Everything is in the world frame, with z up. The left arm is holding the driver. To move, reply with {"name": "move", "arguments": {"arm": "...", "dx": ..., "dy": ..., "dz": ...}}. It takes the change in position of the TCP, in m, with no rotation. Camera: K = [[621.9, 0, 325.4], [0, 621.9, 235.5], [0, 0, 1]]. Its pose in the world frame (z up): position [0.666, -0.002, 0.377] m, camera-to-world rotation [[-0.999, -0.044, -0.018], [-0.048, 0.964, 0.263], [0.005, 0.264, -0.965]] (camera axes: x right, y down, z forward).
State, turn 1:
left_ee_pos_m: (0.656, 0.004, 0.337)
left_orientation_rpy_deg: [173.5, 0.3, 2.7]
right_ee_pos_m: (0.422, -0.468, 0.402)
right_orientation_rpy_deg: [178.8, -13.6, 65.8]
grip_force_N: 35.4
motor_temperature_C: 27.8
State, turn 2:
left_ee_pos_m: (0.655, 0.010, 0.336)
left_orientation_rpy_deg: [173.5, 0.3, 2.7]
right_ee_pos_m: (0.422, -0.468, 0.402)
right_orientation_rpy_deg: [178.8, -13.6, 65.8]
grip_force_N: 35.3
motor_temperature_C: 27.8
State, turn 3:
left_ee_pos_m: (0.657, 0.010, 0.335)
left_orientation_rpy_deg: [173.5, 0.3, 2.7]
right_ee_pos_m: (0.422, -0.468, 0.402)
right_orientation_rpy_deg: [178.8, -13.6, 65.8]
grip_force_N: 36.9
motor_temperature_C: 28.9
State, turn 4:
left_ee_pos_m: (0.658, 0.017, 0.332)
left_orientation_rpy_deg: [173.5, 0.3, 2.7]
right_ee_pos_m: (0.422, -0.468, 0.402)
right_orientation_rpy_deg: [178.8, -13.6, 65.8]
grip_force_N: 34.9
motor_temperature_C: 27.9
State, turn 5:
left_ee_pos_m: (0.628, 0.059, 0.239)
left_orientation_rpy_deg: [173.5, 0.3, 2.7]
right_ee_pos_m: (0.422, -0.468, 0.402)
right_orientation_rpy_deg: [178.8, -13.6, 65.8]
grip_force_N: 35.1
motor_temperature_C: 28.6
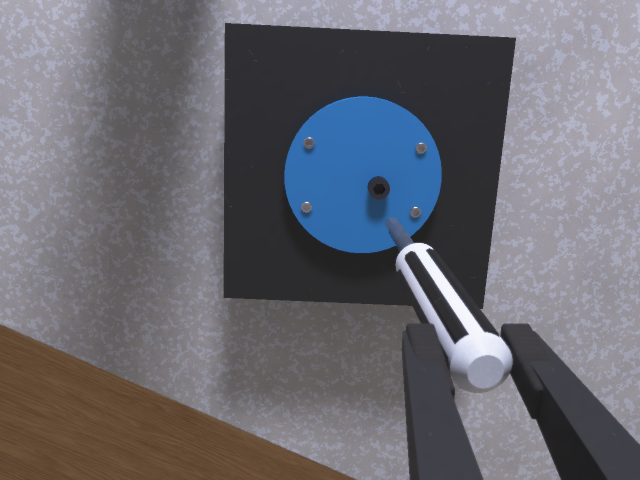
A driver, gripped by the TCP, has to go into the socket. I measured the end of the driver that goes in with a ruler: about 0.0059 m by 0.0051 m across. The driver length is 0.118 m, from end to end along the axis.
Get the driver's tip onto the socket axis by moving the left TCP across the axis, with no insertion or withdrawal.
{"name": "move", "arguments": {"arm": "left", "dx": -0.001, "dy": 0.000, "dz": 0.000}}
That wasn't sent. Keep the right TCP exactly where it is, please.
{"name": "move", "arguments": {"arm": "right", "dx": 0.000, "dy": 0.000, "dz": 0.000}}
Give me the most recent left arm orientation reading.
[173.5, 0.3, 2.7]
